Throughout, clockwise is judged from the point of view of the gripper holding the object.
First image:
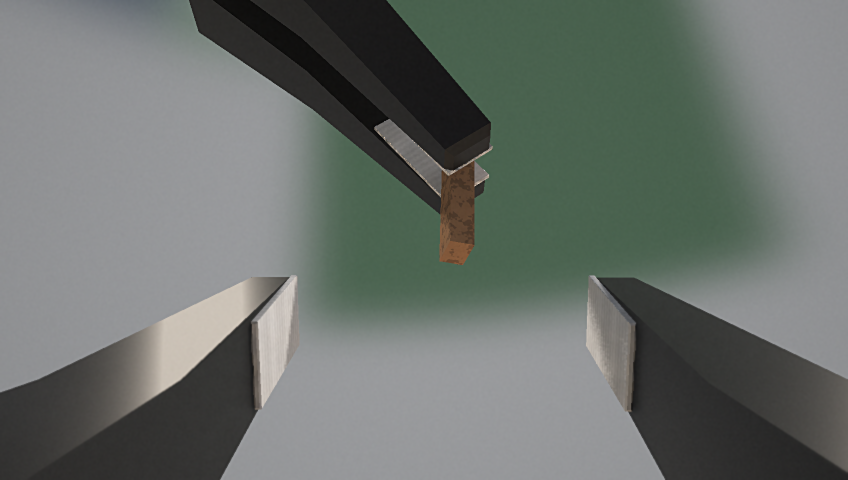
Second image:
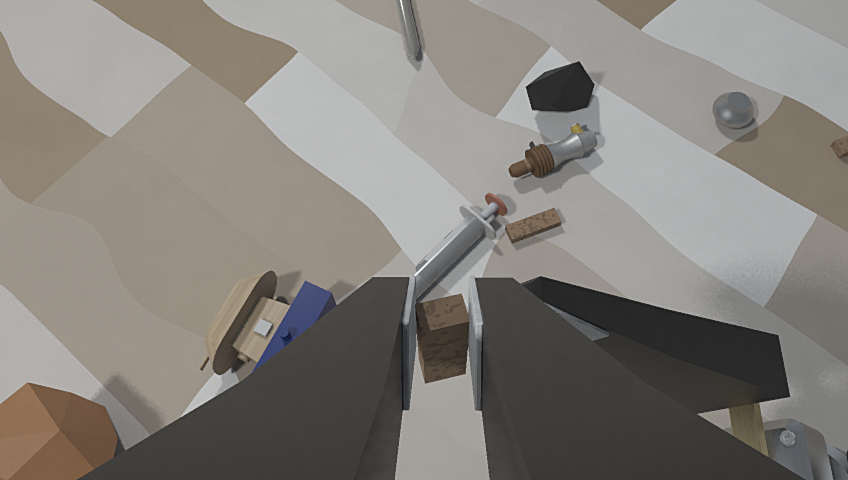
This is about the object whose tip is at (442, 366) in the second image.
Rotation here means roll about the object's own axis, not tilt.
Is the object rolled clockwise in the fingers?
no
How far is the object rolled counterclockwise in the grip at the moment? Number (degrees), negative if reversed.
14
